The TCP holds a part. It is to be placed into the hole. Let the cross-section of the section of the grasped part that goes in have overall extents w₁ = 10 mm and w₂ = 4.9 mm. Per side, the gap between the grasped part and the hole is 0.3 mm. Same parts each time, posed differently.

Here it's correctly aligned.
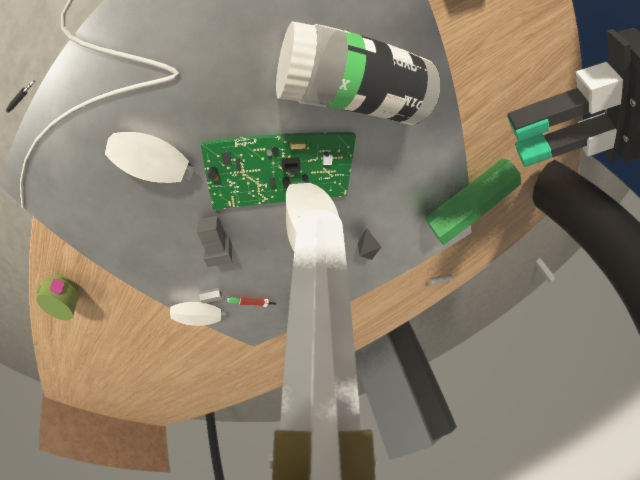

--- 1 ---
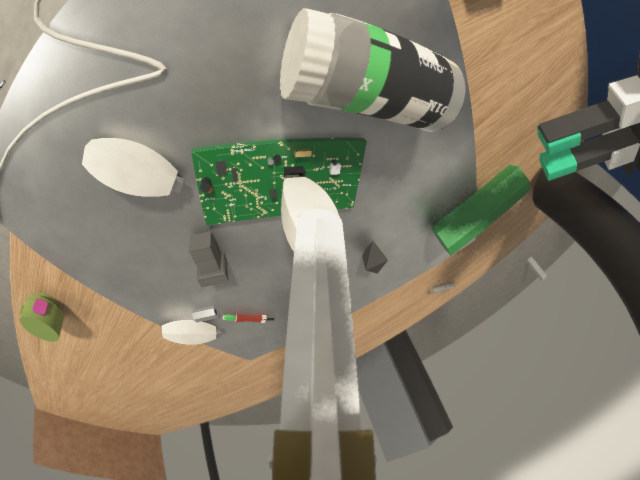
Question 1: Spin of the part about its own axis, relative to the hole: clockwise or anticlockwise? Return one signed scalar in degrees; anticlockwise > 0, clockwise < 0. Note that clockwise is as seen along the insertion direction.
-2.9

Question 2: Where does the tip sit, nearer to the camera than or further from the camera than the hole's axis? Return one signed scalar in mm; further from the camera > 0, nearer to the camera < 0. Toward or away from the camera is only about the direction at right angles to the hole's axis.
-2.0

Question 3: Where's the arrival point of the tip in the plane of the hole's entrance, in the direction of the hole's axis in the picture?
(290, 176)

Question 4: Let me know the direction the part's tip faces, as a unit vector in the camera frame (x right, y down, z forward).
[-0.33, -0.76, 0.56]

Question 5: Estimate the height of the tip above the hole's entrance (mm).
1.9 mm

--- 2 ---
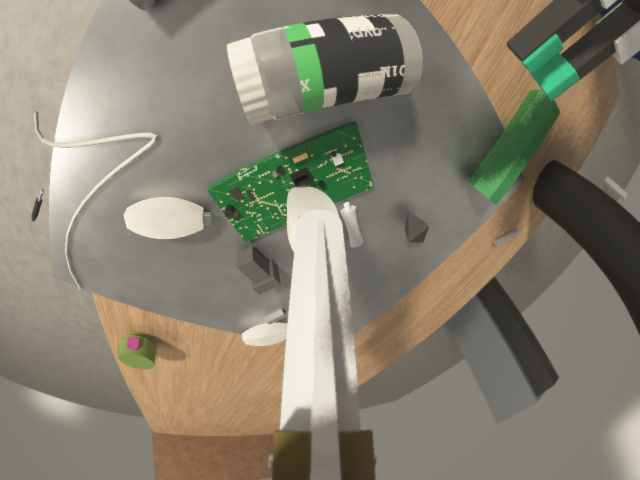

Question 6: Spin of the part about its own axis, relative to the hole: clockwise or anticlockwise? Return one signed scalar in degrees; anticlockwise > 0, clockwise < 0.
-24.3

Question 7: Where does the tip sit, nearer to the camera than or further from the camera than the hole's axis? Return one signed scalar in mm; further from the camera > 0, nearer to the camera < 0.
0.3

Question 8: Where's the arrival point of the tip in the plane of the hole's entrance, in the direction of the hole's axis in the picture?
(297, 181)

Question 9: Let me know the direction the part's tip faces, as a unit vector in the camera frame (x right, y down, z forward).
[-0.22, -0.63, 0.75]

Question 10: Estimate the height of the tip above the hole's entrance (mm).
10.6 mm

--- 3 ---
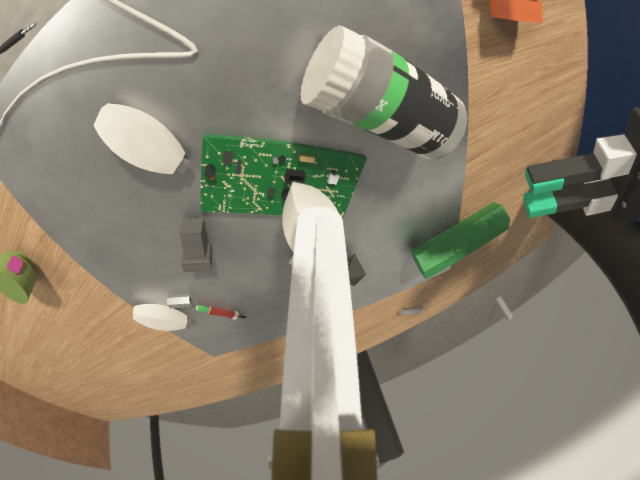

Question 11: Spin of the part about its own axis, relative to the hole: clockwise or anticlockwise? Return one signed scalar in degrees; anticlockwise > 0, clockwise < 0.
-6.9

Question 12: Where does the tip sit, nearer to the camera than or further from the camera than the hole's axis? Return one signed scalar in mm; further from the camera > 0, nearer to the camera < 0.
0.0

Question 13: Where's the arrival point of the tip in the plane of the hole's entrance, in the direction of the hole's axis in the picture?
(296, 179)

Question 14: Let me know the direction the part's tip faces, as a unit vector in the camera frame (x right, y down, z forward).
[-0.25, -0.68, 0.69]

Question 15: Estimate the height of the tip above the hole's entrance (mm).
7.4 mm

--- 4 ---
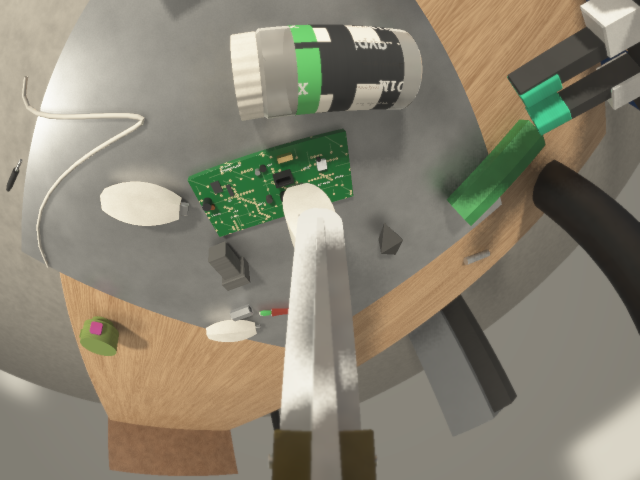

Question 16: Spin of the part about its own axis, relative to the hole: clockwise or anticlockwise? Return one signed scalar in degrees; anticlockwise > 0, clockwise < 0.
-3.1

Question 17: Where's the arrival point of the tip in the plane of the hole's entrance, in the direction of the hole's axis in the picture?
(293, 178)

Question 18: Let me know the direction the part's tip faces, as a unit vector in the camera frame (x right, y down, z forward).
[-0.27, -0.66, 0.71]

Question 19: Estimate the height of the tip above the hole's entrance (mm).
11.6 mm
